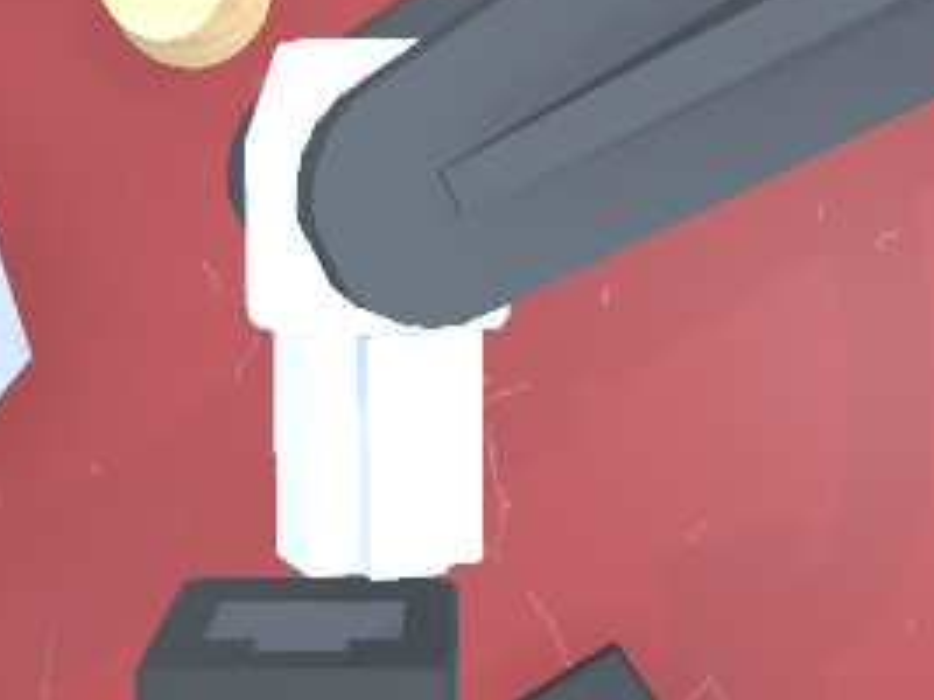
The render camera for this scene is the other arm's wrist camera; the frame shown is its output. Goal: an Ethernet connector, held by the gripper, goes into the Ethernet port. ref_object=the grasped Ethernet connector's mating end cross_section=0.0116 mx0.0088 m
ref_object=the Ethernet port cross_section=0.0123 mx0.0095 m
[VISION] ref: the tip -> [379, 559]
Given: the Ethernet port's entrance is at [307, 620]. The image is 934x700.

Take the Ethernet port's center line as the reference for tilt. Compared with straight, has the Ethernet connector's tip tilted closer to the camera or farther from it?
Closer to the camera.
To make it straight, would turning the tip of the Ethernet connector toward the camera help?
No
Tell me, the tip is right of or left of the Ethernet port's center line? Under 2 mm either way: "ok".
Right
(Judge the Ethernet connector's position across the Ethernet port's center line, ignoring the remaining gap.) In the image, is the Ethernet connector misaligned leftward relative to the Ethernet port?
No
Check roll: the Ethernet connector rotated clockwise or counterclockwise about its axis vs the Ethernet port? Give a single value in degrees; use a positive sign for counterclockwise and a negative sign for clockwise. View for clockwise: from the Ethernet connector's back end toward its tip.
23
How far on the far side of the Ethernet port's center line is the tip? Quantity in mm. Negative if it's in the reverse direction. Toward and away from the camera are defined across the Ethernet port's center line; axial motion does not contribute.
-1
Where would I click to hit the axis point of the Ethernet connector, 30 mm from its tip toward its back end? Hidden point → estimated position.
[375, 86]
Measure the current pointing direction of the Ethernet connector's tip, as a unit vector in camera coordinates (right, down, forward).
[0.00, 1.00, 0.09]
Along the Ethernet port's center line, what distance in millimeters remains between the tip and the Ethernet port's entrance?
4 mm
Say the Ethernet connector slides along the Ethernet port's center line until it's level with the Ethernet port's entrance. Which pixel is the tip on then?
[379, 622]
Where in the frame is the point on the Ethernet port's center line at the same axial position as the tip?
[306, 558]
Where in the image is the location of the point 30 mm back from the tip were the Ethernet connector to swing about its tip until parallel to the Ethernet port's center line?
[374, 85]
